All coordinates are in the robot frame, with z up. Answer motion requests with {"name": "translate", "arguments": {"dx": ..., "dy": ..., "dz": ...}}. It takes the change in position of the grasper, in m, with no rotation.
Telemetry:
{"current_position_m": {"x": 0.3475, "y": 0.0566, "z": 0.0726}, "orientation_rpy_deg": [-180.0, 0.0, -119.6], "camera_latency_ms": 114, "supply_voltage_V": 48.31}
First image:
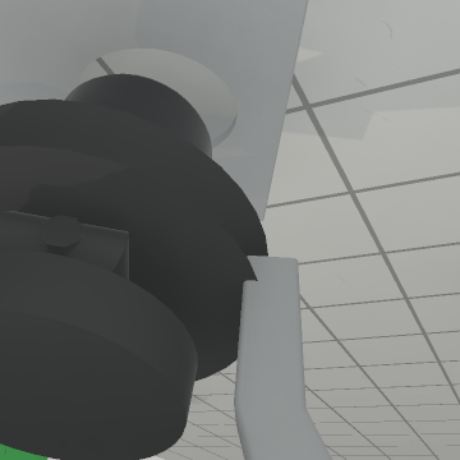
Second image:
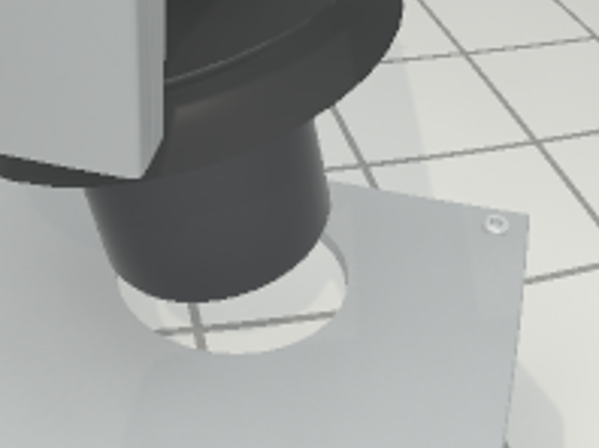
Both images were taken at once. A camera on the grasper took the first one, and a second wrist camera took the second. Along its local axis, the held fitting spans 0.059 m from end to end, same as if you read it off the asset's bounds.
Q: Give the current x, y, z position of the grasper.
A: {"x": 0.3475, "y": 0.0566, "z": 0.0726}
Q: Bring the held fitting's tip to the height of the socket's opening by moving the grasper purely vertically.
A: {"name": "translate", "arguments": {"dx": 0.0000, "dy": 0.0000, "dz": -0.0096}}
